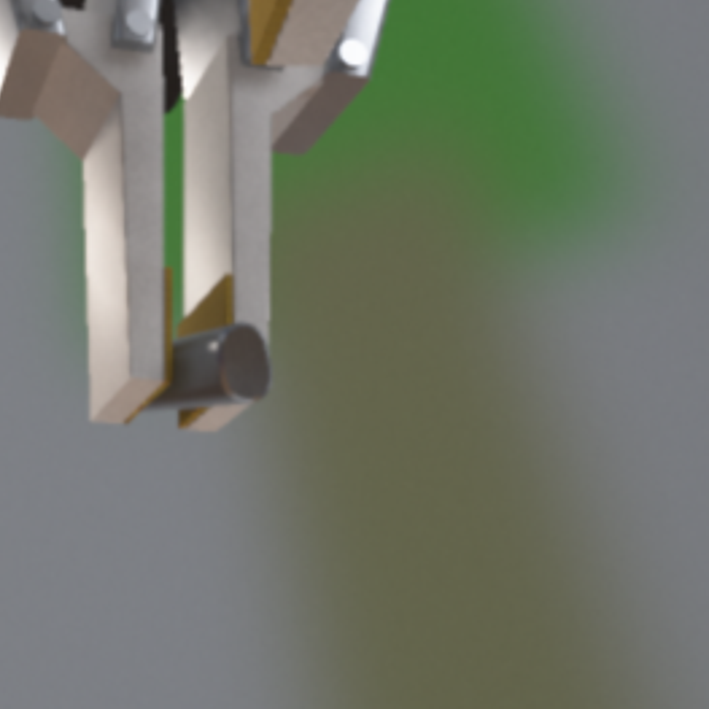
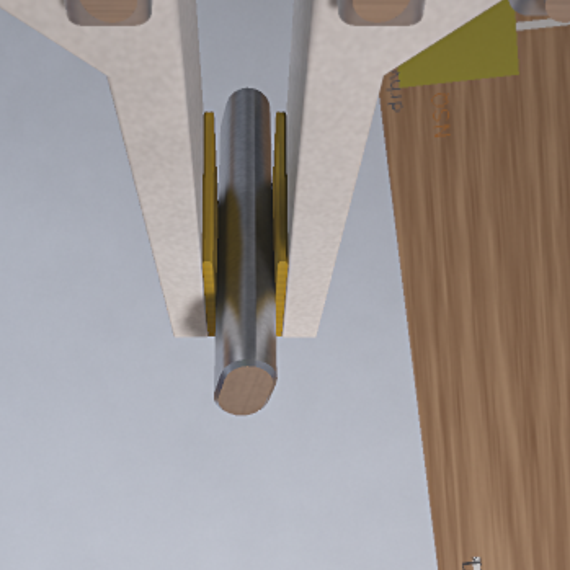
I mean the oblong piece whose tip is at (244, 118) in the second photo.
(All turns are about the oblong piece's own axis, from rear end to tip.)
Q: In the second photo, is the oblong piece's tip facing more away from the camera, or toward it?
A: away

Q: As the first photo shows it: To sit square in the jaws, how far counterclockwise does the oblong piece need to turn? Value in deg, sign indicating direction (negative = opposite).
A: -15
